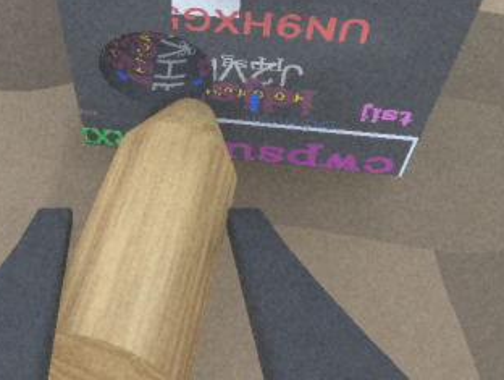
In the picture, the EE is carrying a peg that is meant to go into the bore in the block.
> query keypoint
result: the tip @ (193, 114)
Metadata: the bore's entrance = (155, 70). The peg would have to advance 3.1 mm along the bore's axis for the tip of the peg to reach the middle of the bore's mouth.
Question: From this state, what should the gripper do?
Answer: Swing the peg's back end 9° right and 8° to the far side, pivoting on its tip. Shift the peg 8.0 mm left and 7.9 mm to the near side. Then push it straight in.
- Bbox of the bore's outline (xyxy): [98, 31, 213, 104]
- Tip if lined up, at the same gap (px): (153, 83)
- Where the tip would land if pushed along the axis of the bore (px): (194, 101)
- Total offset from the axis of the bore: 11.2 mm
